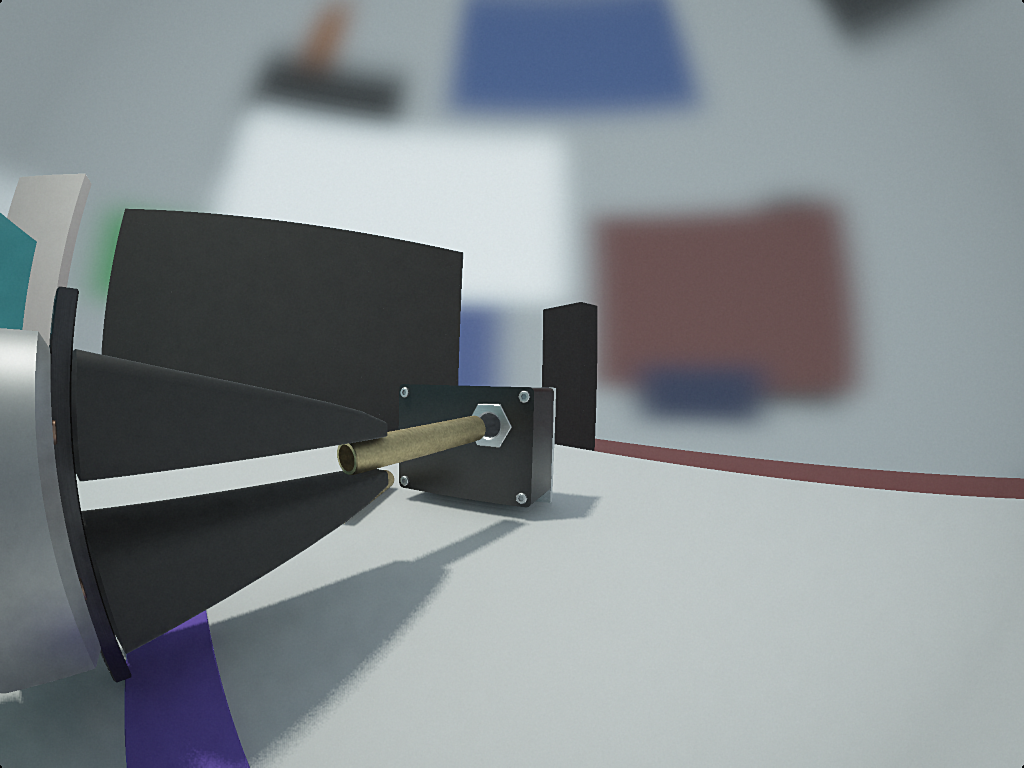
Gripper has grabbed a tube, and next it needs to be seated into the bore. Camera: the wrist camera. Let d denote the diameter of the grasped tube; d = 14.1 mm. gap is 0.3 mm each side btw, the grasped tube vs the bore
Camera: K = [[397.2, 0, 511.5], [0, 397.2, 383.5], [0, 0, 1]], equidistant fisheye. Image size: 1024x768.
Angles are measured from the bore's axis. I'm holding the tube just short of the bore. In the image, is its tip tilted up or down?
Up

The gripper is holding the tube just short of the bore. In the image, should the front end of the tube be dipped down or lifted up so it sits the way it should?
down

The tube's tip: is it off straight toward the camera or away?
Toward, by 10°.

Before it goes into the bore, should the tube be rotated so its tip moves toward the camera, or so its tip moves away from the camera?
It should be rotated so its tip moves away from the camera.

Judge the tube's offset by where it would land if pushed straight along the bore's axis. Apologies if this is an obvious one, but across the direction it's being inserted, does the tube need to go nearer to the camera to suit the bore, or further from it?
nearer

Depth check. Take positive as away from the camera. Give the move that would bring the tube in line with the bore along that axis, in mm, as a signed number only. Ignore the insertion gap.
-1.1
